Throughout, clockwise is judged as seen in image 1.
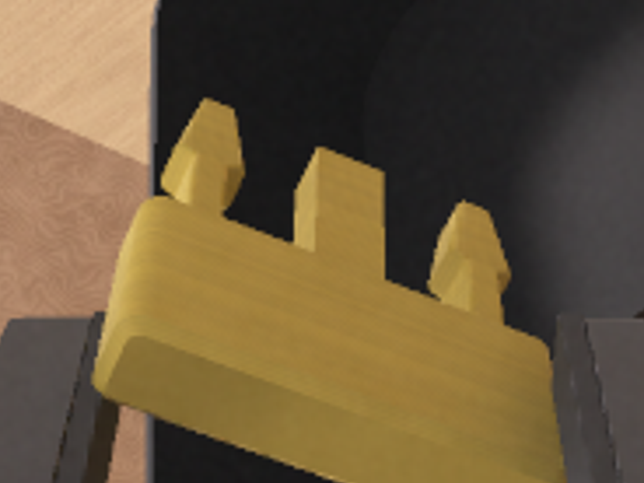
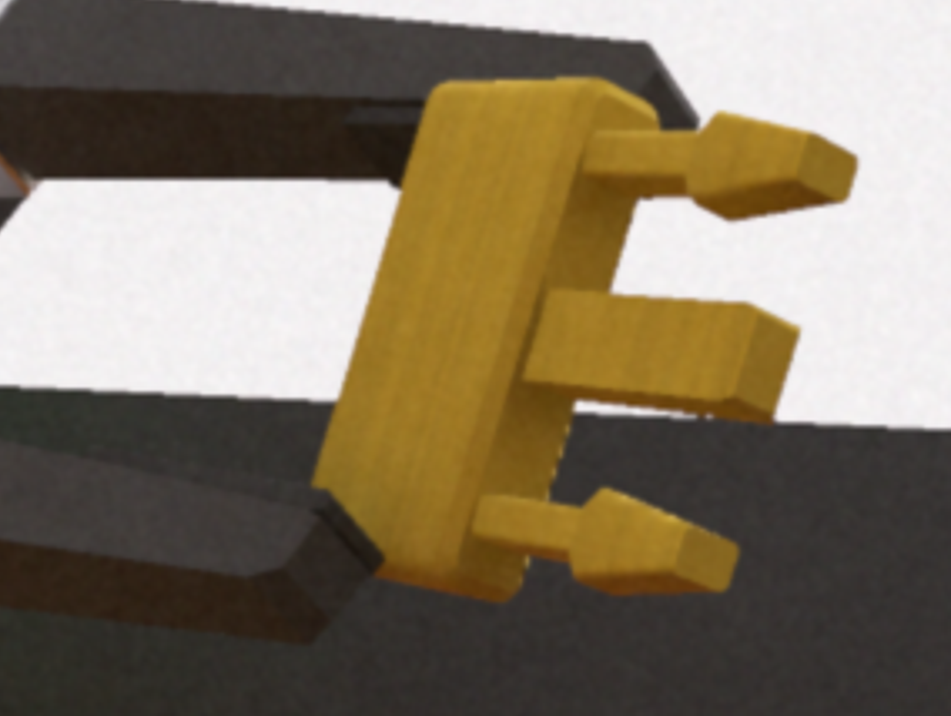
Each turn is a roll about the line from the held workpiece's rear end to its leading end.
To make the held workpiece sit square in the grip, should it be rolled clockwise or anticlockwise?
anticlockwise
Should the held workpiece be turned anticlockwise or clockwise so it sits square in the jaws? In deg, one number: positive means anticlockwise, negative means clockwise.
24
